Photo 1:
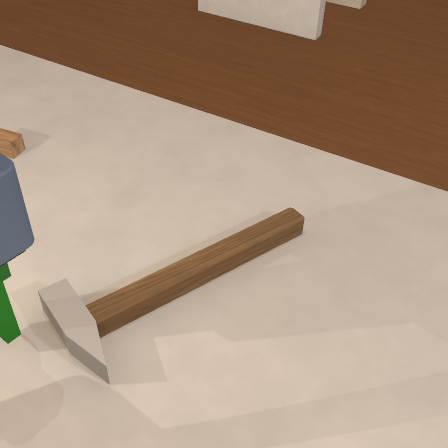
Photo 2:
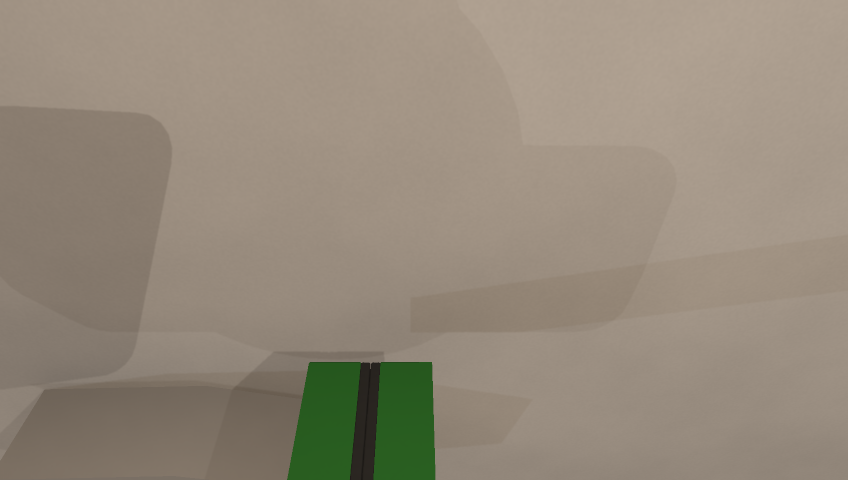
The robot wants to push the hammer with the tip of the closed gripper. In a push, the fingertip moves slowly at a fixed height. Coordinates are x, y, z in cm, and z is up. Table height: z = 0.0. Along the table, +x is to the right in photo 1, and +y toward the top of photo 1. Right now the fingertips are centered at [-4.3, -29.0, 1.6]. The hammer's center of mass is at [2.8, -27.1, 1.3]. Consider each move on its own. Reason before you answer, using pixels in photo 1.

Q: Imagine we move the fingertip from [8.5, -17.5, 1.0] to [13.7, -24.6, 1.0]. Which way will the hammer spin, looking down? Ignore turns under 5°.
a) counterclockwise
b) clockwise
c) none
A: Center of mass: [93, 315]
Path: [167, 244] to [217, 298]
Looking along the push, its line passes 10.3 cm left of the center of mass.
Pushing on the left turns it clockwise.
Answer: b

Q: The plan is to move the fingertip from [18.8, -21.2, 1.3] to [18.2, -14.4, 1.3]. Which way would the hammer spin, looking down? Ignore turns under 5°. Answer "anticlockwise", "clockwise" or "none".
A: Center of mass: [93, 315]
Path: [271, 269] to [261, 222]
Looking along the push, its line passes 16.5 cm right of the center of mass.
Pushing on the right turns it counterclockwise.
Answer: anticlockwise

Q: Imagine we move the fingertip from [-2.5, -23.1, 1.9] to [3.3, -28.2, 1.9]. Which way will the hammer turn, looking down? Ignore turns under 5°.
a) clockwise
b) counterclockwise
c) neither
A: Center of mass: [93, 315]
Path: [41, 276] to [96, 321]
Looking along the push, its line passes 0.5 cm right of the center of mass.
Pushing on the right turns it counterclockwise.
Answer: b
